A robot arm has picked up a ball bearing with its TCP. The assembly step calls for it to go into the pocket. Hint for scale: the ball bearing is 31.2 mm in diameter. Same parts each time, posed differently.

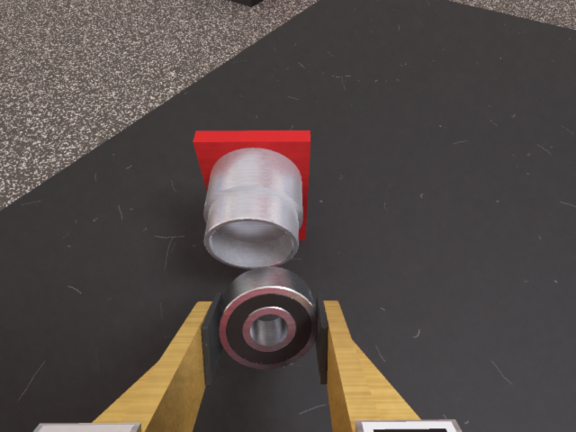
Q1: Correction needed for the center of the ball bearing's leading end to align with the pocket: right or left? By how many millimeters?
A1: Left, 7.0 mm

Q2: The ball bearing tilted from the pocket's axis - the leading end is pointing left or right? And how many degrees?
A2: Left, 3°

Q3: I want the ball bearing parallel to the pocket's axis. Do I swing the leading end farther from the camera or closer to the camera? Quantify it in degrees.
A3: Closer, 32°

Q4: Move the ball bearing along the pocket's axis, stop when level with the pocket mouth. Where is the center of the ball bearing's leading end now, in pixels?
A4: [269, 247]

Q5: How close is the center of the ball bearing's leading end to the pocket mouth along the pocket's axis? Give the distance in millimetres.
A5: 23.8 mm

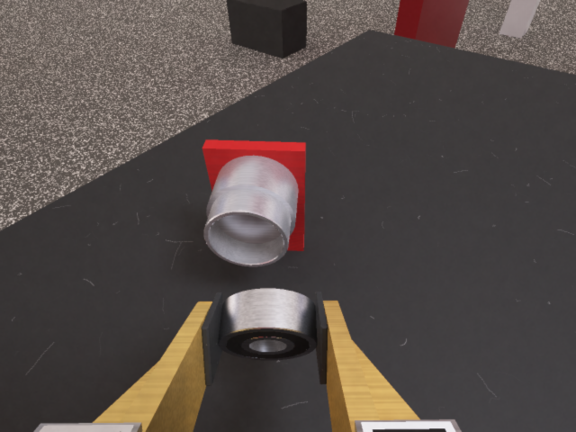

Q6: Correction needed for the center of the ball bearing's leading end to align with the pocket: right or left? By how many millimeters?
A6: Left, 12.9 mm

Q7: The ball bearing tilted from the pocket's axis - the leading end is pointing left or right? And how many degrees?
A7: Left, 6°

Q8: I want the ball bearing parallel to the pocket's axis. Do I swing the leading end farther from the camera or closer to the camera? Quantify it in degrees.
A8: Farther, 6°

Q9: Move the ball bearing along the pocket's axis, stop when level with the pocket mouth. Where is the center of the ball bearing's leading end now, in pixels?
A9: [279, 233]

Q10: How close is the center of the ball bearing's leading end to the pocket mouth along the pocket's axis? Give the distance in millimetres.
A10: 34.2 mm
